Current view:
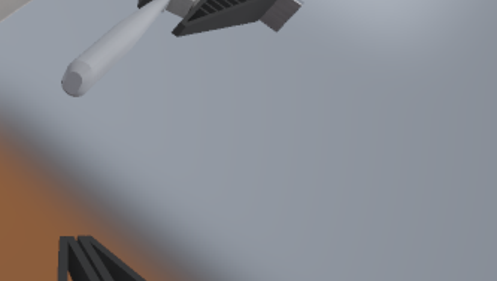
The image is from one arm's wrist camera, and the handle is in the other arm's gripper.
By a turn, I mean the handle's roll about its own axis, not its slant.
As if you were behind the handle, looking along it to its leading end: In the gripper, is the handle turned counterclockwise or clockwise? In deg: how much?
Clockwise, 11 degrees
